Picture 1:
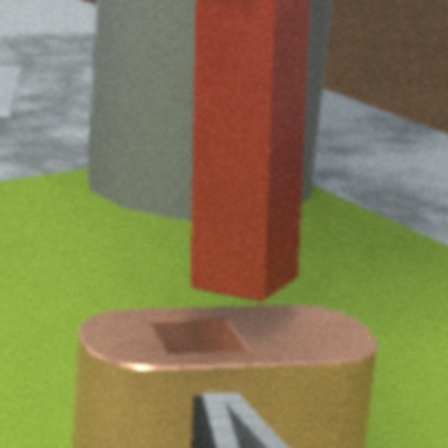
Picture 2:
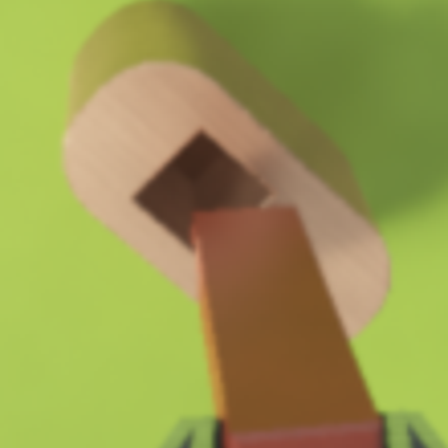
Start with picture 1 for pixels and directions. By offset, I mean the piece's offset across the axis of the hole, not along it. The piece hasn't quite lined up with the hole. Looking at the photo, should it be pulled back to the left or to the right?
It should be pulled back to the left.

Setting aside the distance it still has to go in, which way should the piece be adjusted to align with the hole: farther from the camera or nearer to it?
Nearer

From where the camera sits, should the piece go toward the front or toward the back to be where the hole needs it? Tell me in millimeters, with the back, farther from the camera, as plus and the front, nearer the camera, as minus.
-2.5 mm

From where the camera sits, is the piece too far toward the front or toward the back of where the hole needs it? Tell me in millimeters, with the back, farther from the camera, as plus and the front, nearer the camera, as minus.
+2.5 mm

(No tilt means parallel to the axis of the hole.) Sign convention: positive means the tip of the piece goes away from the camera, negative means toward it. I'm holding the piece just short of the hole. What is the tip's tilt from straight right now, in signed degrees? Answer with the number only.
-2

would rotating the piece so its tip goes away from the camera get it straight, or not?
yes

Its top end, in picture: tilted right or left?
left

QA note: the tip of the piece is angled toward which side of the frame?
Right
